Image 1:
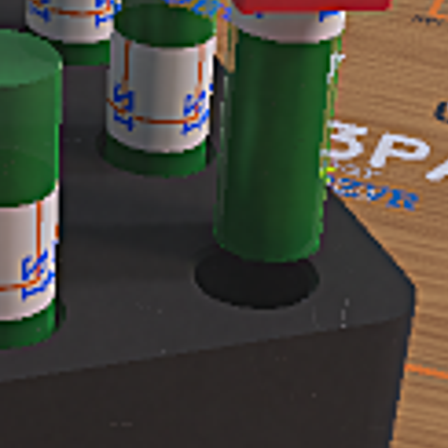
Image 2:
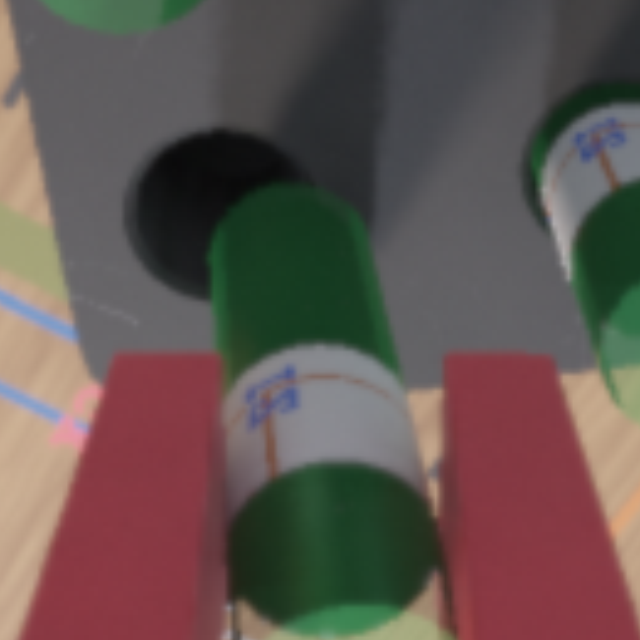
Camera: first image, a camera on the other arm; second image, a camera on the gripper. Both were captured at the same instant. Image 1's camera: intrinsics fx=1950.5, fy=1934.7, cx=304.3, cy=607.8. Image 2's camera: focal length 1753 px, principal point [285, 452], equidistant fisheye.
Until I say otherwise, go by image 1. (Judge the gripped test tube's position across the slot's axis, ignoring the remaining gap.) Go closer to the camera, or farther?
Closer.
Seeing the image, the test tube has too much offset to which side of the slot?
The right
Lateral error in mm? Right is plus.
1.3 mm
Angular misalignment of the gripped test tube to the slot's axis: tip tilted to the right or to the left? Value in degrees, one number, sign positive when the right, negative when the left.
1
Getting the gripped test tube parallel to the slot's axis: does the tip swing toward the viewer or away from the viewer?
Away
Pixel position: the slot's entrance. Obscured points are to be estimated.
[253, 273]
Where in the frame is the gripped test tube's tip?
[266, 242]
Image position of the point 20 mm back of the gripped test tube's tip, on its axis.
[277, 114]
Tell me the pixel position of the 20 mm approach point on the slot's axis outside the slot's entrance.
[267, 148]
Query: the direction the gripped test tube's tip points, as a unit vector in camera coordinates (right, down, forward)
[-0.09, 0.79, 0.61]
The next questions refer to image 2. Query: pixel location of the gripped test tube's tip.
[290, 253]
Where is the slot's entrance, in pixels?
[221, 214]
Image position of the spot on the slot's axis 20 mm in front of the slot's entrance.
[214, 308]
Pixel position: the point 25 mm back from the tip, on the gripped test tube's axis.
[308, 379]
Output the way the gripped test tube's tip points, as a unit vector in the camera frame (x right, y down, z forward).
[-0.06, -0.52, 0.85]
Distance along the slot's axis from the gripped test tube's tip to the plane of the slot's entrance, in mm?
0.9 mm
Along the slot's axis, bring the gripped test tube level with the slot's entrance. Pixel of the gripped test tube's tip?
[290, 249]
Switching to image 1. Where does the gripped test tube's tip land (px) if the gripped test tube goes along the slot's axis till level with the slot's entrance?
[265, 248]
